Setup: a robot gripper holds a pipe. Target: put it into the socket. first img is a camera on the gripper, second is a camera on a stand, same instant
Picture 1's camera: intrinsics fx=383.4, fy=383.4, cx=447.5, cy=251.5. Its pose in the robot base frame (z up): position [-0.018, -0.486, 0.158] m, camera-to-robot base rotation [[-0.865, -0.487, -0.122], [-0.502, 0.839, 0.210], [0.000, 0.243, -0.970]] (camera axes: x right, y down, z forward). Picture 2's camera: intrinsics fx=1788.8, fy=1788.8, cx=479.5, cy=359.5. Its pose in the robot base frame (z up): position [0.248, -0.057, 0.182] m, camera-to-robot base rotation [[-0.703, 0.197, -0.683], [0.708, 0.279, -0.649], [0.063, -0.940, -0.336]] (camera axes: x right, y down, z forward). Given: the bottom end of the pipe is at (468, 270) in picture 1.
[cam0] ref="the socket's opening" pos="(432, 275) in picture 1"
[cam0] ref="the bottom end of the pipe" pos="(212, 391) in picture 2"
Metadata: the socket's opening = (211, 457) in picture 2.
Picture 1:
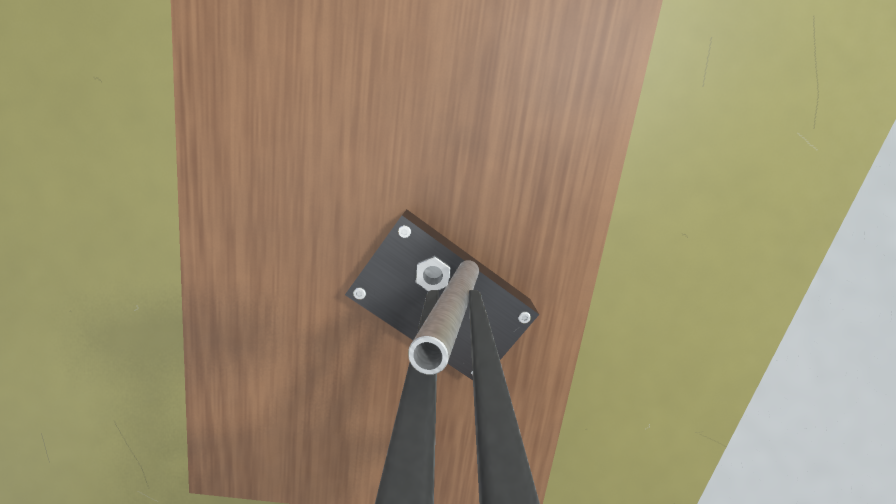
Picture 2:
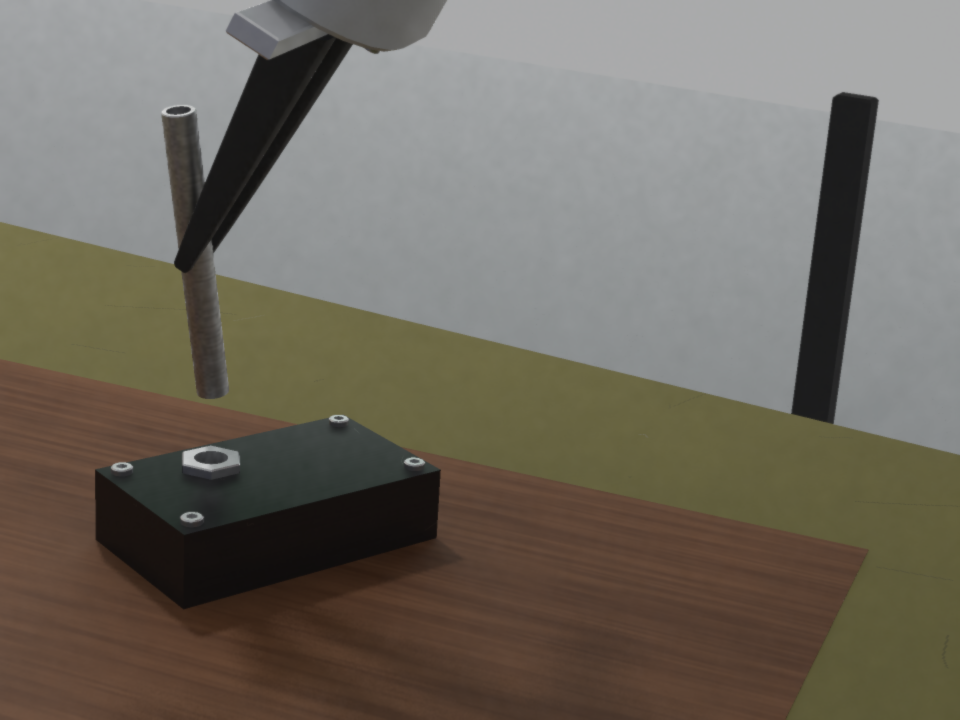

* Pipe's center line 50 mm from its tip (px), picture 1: (451, 306)
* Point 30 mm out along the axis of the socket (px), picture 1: (430, 297)
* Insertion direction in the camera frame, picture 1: [0.00, -0.24, 0.97]
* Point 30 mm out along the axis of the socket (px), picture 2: (212, 358)
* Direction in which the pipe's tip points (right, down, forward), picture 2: [0.04, 0.89, 0.46]
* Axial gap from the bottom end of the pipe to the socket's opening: 13.4 mm
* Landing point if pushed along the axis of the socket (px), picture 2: (212, 433)
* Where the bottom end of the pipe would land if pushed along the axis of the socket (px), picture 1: (467, 262)
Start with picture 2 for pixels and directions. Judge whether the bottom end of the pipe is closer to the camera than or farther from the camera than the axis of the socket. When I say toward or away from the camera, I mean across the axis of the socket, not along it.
Farther
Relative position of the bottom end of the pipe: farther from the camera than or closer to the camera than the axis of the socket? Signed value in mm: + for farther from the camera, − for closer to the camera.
17.7
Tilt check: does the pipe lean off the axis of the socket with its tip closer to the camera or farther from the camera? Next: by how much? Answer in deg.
Farther, 7 deg
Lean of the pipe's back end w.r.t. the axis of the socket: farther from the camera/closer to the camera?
Closer
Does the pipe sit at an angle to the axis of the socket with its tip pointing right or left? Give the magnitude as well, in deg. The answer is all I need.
Right, 7 deg
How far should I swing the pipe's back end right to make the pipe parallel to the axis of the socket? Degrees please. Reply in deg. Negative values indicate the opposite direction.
7
